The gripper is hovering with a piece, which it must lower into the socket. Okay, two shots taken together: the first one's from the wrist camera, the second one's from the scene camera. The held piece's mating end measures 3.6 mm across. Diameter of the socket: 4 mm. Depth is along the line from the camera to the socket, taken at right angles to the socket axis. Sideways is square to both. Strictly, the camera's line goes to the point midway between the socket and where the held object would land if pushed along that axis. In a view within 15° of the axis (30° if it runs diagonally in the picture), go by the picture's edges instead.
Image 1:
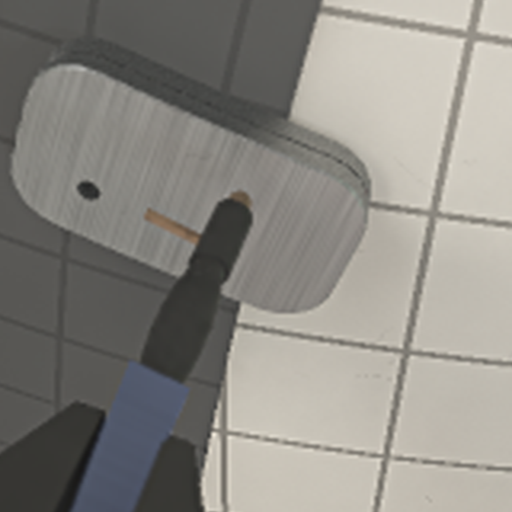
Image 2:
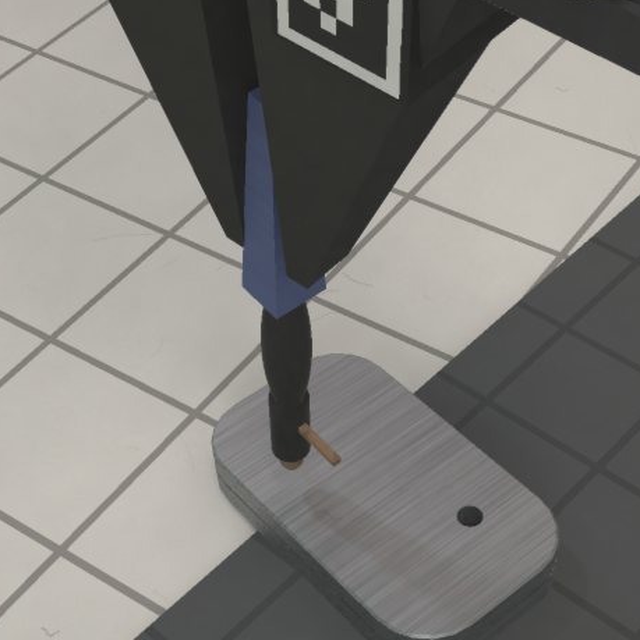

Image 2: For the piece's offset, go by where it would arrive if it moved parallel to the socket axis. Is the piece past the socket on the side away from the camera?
Yes
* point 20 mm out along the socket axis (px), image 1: [47, 275]
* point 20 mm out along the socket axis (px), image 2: [471, 429]
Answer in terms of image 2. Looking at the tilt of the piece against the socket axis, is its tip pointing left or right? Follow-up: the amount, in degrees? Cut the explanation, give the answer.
left, 3°
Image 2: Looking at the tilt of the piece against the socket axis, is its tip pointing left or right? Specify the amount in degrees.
left, 3°
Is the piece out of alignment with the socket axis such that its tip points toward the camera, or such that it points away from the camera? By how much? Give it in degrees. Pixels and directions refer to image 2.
away, 5°
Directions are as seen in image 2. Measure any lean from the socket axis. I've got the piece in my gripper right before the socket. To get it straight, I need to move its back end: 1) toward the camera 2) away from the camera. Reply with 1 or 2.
2
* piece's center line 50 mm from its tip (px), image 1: [125, 455]
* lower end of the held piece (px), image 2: [291, 463]
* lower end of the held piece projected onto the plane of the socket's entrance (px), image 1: [248, 176]
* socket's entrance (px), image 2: [470, 516]
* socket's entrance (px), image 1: [88, 190]
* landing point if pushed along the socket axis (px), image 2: [294, 485]
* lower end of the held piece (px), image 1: [242, 197]
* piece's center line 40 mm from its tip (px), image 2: [284, 289]
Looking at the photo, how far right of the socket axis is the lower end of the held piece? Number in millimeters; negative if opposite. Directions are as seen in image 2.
-26.7
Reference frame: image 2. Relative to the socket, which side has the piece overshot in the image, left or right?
Left
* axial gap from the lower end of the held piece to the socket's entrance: 5.2 mm
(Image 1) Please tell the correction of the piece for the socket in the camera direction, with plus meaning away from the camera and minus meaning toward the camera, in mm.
+16.7 mm
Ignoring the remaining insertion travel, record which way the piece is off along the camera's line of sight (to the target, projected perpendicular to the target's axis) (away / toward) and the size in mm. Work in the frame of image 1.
Toward, 16.7 mm
